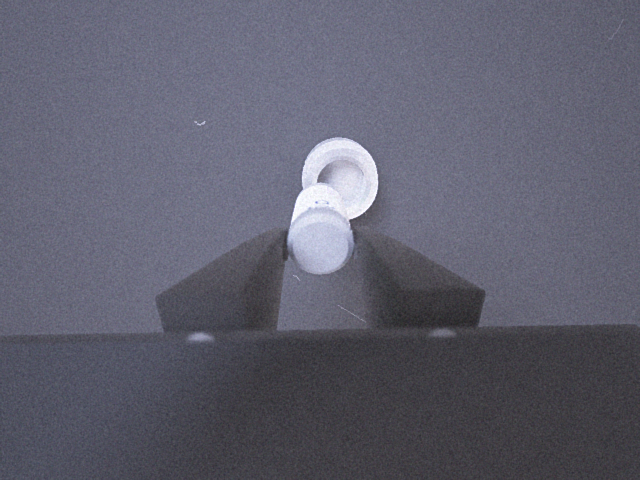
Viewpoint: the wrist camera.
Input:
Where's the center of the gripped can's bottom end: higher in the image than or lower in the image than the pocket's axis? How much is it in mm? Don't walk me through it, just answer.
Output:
Lower, 7.1 mm

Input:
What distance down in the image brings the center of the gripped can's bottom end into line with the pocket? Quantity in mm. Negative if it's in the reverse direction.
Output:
-7.1

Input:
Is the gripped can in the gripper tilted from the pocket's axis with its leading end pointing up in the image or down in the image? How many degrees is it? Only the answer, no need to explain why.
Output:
0.0°

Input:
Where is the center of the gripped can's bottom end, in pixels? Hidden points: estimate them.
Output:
x=319, y=205

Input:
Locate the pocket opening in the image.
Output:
x=341, y=186

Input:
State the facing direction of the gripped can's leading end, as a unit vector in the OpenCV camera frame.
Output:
[-0.02, -0.41, 0.91]

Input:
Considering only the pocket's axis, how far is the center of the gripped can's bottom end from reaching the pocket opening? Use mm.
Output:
Hard to tell when looking along the axis: probably 1 to 16 mm. A look from the side would settle it.

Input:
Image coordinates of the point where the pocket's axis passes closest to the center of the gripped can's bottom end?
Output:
x=342, y=189

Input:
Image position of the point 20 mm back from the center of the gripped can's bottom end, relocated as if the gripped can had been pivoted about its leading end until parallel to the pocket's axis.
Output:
x=320, y=220

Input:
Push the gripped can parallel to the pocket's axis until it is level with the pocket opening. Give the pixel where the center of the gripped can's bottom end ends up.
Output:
x=319, y=201
